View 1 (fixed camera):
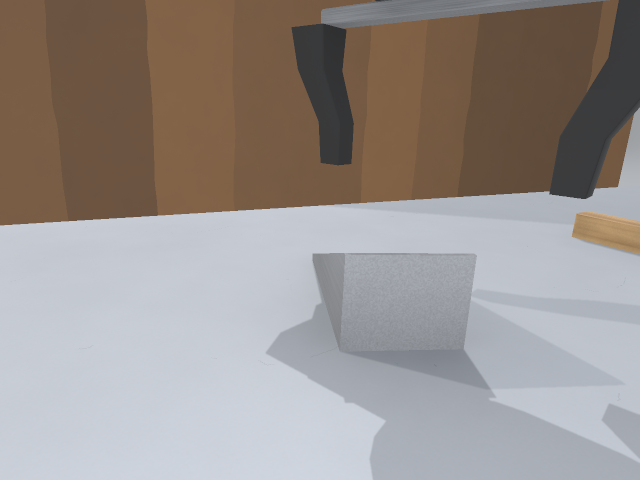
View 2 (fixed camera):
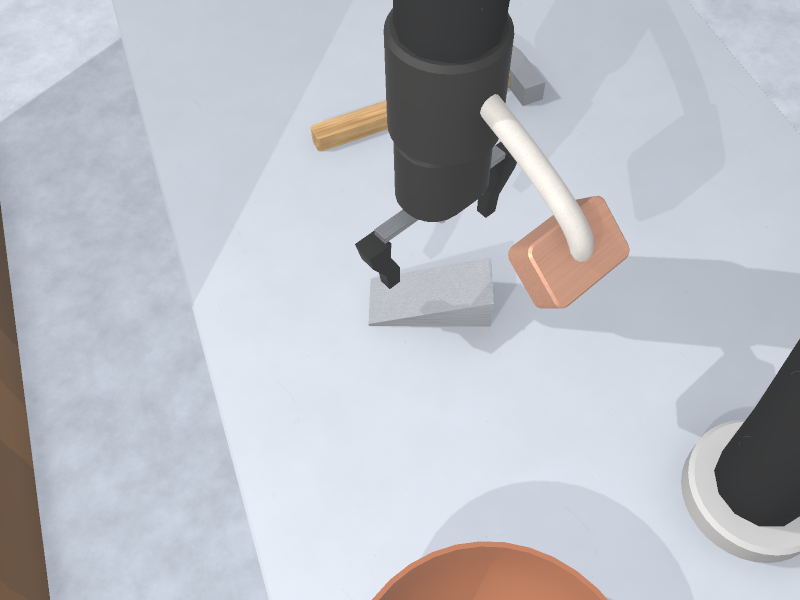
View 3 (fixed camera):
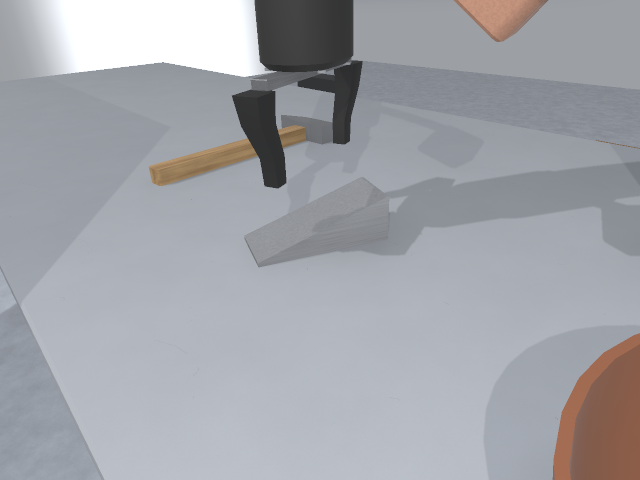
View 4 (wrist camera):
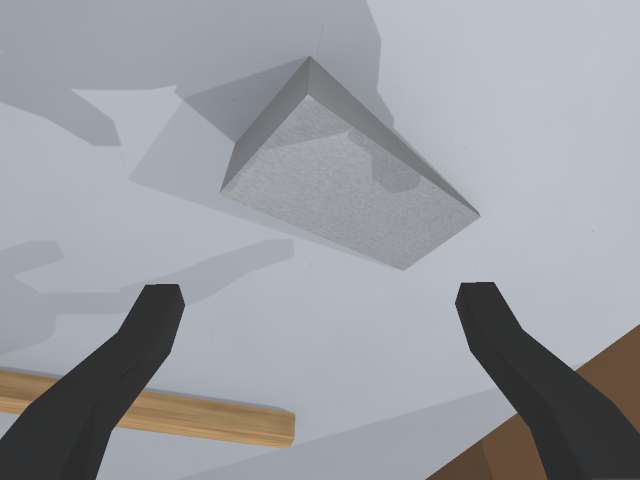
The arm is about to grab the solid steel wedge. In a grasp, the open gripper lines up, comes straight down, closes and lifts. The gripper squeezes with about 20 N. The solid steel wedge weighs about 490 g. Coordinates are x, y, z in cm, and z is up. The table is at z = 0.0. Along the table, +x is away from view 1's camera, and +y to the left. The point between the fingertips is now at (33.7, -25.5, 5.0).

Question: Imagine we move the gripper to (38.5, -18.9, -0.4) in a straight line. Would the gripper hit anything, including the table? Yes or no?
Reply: Yes
